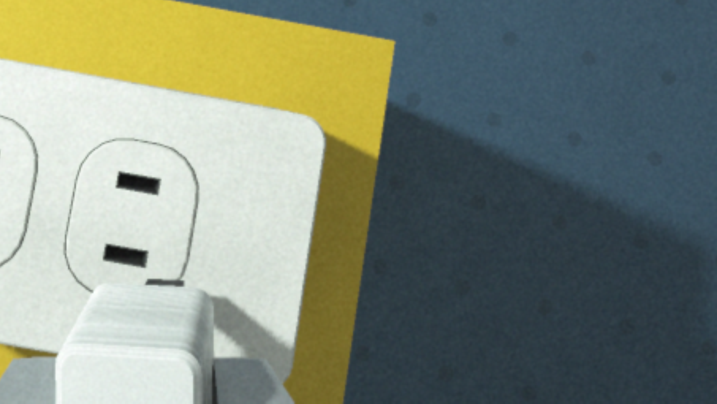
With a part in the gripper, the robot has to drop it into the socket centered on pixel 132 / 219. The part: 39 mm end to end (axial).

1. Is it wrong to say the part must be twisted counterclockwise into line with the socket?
Yes

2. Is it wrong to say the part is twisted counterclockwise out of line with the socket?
No

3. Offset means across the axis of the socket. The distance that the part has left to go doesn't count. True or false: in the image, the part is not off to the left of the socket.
True

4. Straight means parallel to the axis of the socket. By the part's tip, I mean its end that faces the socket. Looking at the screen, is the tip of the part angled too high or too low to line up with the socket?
Too high

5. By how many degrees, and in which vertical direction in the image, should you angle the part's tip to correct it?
7° down

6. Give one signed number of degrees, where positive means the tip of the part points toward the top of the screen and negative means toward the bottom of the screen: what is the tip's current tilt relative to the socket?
7

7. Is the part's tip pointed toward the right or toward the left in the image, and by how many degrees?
Toward the right, 11°

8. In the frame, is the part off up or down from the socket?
down

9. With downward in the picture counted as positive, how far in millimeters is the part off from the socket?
+15.9 mm
